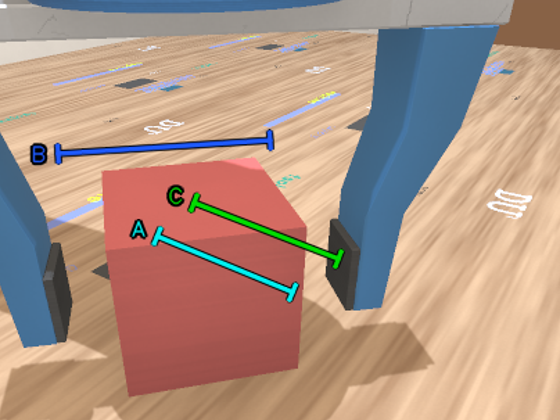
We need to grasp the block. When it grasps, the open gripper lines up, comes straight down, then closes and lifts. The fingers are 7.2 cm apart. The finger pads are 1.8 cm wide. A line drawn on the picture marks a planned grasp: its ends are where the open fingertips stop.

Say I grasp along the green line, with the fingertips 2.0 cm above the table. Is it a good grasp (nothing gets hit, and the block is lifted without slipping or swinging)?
No.
